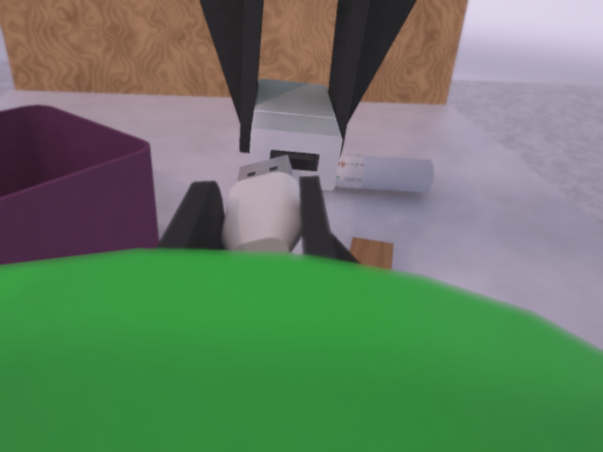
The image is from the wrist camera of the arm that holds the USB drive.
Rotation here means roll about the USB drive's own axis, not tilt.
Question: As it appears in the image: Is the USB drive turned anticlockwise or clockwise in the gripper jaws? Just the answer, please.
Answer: Anticlockwise

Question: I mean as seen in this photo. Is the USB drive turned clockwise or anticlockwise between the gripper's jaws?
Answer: Anticlockwise

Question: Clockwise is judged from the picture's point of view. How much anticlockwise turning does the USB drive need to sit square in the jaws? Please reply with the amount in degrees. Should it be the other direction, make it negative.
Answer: -12.4

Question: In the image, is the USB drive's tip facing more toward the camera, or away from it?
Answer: Away

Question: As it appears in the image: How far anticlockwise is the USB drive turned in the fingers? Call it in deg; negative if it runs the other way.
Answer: 12.4
